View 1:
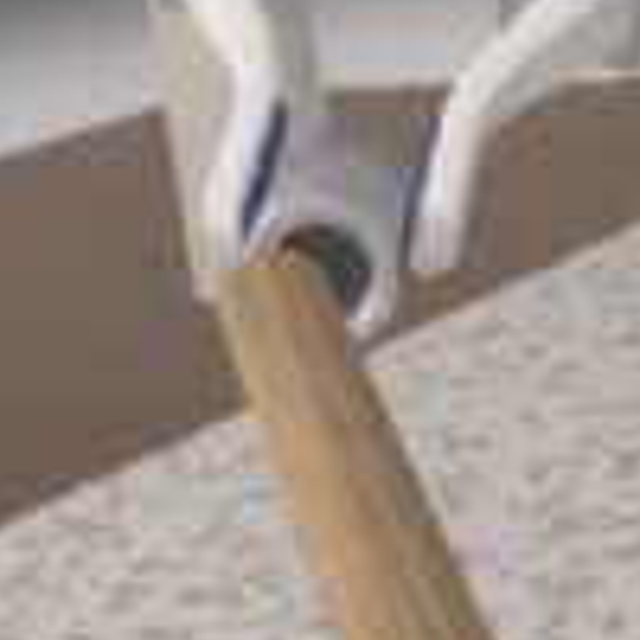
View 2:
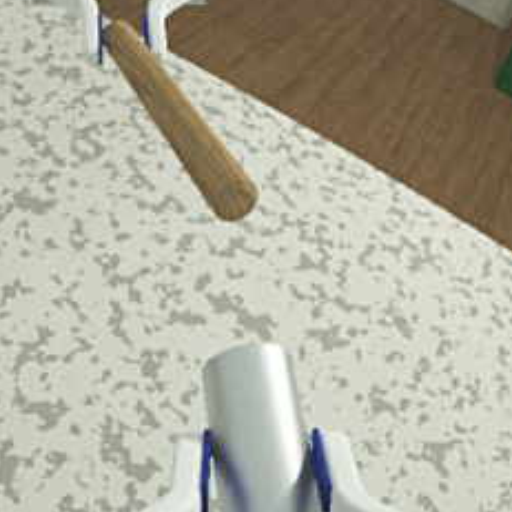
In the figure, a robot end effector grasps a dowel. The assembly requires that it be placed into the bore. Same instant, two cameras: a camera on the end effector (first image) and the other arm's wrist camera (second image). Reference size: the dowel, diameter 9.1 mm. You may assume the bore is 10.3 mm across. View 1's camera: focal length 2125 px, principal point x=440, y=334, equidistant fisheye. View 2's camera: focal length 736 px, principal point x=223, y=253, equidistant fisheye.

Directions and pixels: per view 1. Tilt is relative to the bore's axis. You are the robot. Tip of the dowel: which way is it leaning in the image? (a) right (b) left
b
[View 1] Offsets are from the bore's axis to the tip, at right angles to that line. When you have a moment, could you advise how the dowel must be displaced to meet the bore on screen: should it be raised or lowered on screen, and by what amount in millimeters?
Lowered, 5.1 mm
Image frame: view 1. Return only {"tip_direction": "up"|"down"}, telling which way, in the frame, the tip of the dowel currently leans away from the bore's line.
{"tip_direction": "up"}
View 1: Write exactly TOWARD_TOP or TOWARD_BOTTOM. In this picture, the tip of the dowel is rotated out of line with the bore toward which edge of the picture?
TOWARD_TOP
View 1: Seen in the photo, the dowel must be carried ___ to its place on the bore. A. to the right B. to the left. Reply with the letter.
A
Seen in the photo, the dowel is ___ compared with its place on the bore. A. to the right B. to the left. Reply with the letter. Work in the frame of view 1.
B
